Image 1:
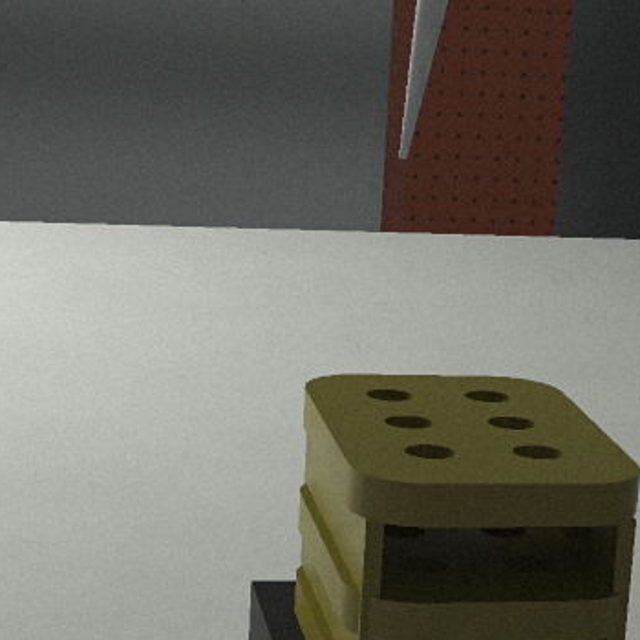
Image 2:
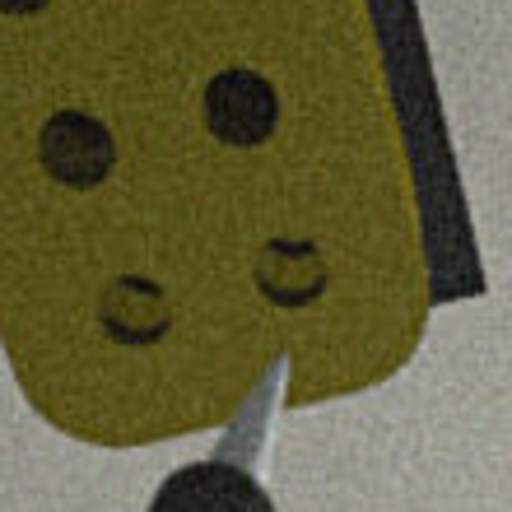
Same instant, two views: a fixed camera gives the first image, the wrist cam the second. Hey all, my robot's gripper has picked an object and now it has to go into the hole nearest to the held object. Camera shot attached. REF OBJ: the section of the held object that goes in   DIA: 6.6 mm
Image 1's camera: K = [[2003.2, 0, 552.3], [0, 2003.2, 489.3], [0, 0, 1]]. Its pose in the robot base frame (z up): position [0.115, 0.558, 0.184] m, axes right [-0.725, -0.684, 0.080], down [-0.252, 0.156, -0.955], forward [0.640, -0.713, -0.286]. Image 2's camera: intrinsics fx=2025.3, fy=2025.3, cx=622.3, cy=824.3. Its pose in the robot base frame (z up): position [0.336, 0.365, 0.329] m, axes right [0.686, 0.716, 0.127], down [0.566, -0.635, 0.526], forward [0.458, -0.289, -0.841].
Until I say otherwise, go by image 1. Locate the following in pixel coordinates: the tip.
(402, 158)
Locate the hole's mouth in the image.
(389, 395)
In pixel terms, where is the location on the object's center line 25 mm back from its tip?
(429, 17)
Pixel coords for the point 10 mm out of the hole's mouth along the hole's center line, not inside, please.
(392, 342)
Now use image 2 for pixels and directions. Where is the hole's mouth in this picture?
(290, 271)
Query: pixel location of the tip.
(282, 361)
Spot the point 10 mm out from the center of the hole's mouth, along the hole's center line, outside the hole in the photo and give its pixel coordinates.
(289, 298)
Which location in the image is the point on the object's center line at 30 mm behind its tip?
(231, 481)
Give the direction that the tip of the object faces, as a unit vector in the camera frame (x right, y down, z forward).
[0.00, -0.53, 0.85]
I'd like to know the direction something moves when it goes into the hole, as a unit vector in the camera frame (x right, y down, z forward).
[-0.13, -0.53, 0.84]
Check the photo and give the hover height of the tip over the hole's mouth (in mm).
44.6 mm
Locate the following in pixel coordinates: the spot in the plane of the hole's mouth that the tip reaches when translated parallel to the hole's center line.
(287, 232)
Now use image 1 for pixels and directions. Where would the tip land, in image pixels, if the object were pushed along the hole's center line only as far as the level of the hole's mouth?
(388, 401)
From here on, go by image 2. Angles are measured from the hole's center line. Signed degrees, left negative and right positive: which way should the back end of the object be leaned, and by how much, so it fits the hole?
+7°
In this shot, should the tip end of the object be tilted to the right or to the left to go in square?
It should be tilted to the left.
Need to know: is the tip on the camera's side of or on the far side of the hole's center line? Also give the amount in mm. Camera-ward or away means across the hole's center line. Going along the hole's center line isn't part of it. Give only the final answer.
camera's side, 4.5 mm
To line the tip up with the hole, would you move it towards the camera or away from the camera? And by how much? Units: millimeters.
away, 4.5 mm
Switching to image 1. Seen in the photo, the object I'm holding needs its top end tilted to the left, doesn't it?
Yes
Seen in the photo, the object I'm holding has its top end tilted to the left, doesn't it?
No
